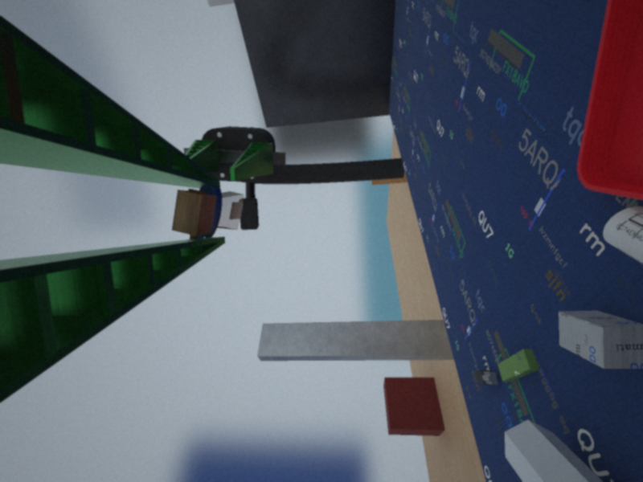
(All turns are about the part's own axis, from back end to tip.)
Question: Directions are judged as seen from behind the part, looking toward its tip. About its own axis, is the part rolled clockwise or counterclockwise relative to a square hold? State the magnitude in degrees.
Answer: clockwise, 16°
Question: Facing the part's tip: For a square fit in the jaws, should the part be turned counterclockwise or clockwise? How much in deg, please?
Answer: clockwise, 16°
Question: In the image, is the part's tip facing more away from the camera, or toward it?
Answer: away
